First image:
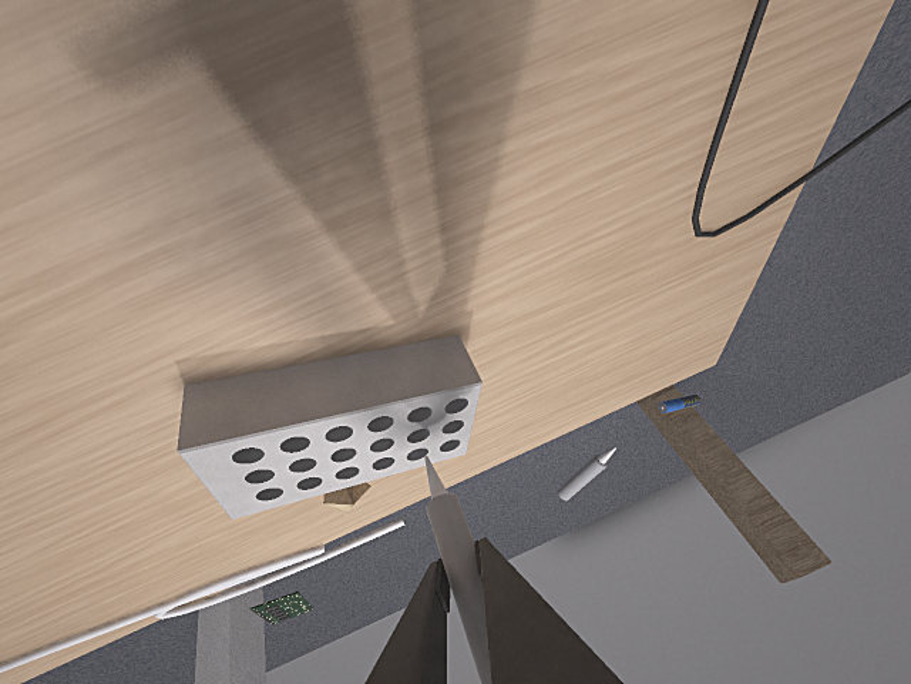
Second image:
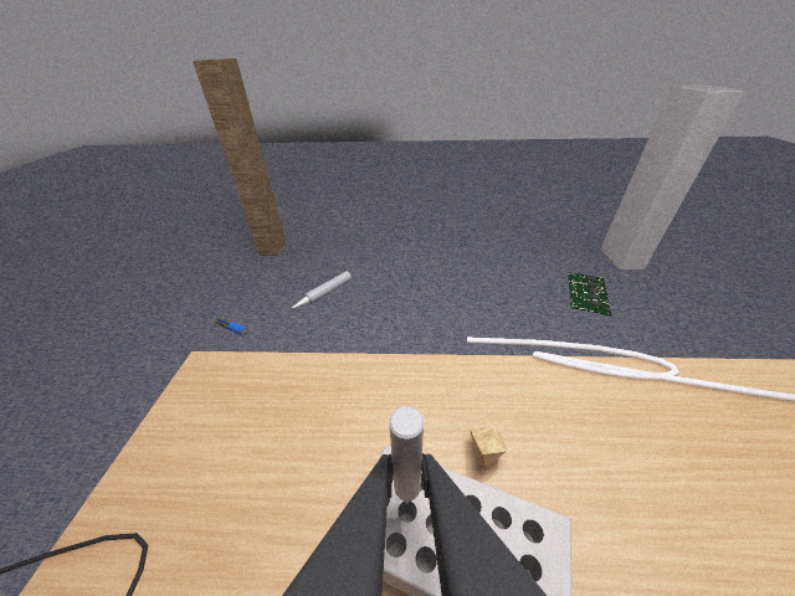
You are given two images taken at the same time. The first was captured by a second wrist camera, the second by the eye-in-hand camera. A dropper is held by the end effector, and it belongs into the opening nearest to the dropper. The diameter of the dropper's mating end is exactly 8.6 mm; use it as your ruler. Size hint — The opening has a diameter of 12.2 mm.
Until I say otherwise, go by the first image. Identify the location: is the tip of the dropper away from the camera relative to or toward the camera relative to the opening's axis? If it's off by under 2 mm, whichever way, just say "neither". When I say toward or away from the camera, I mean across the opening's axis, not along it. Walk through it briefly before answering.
The first image: tip at [426, 456], opening at [418, 436]
The second image: tip at [407, 502], opening at [407, 511]
Let g be the gap along the axis, d the offset away from the first image's camera, and s the offset to the right in the first image
s ≈ 0.2 mm
In the first image it looks 10.6 mm out along the axis: 0.87 g + 0.49 d = 10.6
In the second image it looks 4.6 mm out along the axis: 0.3 g + 0.94 d + 0.16 s = 4.6
Solving: g = 11.5 mm, d = 1.2 mm
Final answer: neither
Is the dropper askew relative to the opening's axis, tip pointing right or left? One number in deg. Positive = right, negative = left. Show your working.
Tip at [426, 456]
50 mm back along its center line: [462, 562]
If it were straight, that would be at [461, 562]
The difference has a component of 0.6 px right
At about 2.46 px/mm, that's 0.6 / 2.46 = 0.2 mm
Its tail end leans asin(0.2 / 50) = 0° that way
Final answer: 0
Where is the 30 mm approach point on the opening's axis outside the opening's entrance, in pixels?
[437, 490]
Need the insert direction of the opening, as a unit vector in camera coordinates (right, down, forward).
[-0.33, -0.70, 0.63]
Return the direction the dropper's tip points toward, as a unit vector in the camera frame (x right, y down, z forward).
[-0.34, -0.71, 0.62]
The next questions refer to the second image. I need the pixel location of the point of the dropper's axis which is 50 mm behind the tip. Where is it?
[407, 465]
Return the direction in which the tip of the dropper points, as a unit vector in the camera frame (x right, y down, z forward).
[0.02, 0.78, 0.62]
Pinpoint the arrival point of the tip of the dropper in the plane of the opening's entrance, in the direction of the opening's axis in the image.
[407, 508]
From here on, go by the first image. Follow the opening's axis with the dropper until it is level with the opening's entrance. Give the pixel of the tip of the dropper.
[419, 437]
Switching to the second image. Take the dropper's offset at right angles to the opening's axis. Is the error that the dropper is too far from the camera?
Yes
